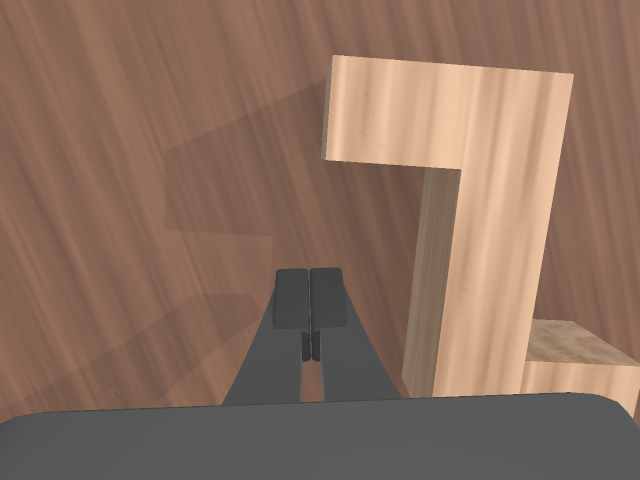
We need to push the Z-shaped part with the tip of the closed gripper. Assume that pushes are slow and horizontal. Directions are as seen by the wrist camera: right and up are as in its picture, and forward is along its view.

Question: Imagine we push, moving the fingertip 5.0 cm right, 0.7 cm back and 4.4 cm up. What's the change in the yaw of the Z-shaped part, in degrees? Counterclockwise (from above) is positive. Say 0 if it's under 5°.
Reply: -25

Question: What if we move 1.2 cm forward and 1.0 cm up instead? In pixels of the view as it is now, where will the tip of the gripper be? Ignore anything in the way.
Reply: [310, 246]
